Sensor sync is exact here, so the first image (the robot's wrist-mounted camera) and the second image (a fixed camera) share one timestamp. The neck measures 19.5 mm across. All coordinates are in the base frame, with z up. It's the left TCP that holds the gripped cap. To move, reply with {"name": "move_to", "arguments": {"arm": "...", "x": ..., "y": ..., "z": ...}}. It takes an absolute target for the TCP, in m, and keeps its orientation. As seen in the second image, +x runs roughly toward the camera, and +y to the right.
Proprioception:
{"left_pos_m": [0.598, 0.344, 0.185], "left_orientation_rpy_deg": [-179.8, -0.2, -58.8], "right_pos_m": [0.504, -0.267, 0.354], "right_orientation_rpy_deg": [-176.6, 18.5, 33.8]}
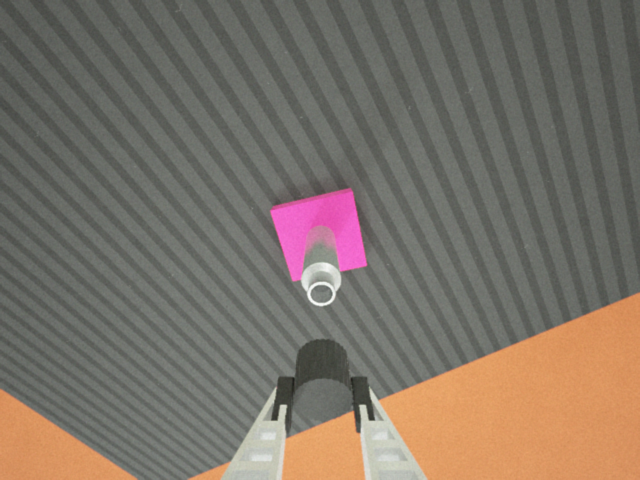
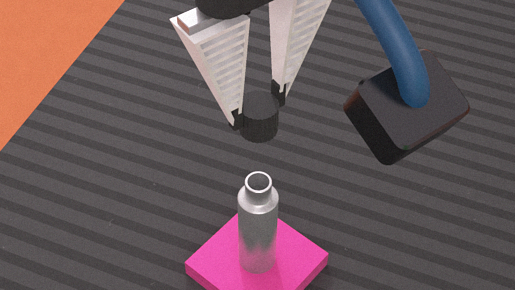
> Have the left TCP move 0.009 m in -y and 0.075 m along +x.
{"name": "move_to", "arguments": {"arm": "left", "x": 0.673, "y": 0.335, "z": 0.185}}
